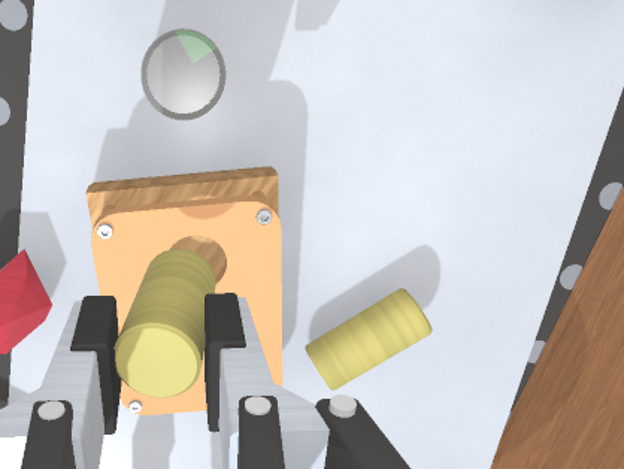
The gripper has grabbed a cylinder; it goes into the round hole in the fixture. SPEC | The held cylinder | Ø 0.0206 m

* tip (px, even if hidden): (180, 280)
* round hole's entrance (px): (195, 264)
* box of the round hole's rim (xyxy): [164, 235, 226, 291]
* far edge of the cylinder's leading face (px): (182, 308)
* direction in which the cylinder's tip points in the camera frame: [0.11, -0.49, 0.87]
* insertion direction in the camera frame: [-0.03, -0.52, 0.85]
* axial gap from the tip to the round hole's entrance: 26 mm
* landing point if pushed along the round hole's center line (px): (180, 242)
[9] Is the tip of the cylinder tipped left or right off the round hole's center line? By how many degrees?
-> right, 8°
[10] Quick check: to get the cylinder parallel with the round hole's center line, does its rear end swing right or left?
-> right
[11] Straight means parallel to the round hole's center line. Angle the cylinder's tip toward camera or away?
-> toward
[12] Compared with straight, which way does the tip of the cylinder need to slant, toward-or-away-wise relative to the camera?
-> Toward the camera
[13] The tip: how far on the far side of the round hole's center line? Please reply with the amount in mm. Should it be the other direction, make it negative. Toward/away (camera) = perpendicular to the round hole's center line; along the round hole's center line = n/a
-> -8
